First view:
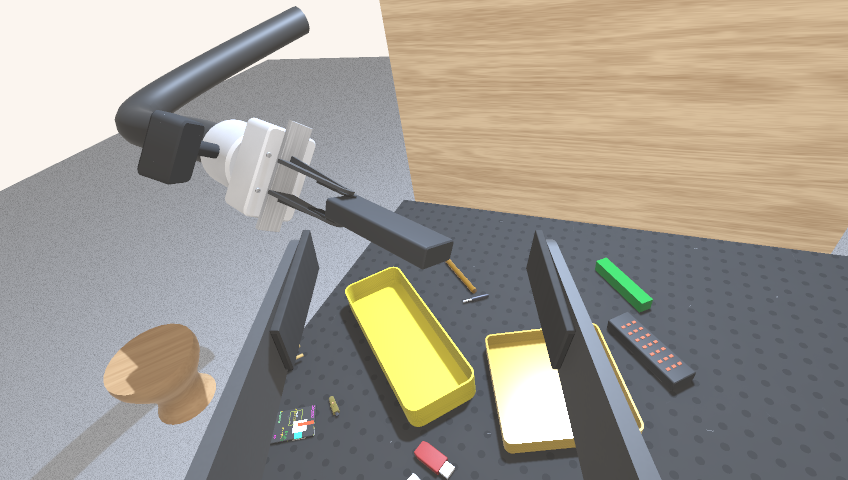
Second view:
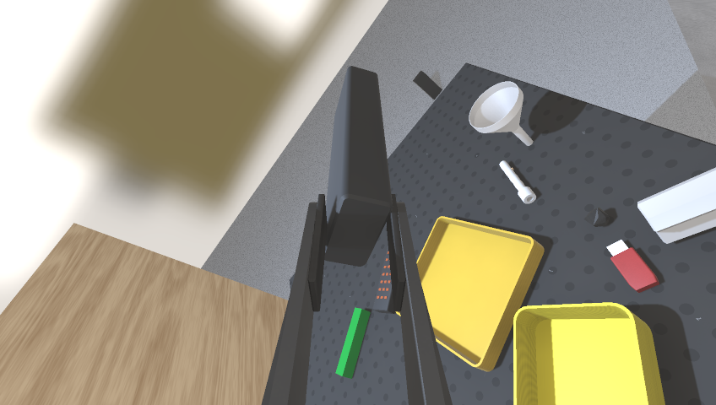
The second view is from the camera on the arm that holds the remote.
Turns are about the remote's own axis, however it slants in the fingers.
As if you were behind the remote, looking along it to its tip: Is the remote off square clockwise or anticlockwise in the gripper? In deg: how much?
16° clockwise
